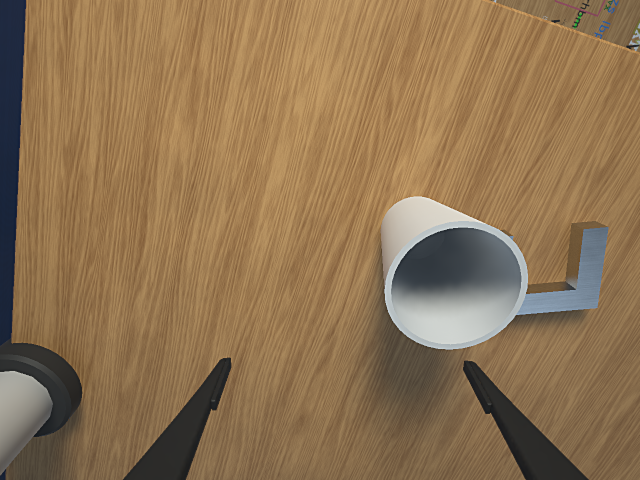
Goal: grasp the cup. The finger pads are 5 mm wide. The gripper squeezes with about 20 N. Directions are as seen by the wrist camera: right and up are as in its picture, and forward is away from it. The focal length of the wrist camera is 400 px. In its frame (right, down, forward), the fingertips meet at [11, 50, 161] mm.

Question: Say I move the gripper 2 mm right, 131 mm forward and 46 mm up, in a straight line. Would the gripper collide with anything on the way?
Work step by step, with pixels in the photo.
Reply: Path of the gripper's tip: [347, 363] to [336, 245]
Height above the table: 166 mm to 28 mm
Nothing is in the way.
Answer: No.

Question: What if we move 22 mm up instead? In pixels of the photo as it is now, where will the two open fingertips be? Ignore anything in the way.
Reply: [231, 306] and [463, 308]

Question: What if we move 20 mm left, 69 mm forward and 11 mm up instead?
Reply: [222, 306] and [384, 307]

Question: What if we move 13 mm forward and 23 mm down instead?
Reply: [238, 406] and [452, 408]

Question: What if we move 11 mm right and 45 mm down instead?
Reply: [257, 473] and [489, 476]

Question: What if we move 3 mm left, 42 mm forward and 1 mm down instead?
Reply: [243, 339] and [427, 341]

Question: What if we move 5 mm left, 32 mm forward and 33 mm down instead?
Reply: [235, 410] and [428, 413]

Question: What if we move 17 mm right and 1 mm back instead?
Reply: [272, 362] and [505, 365]
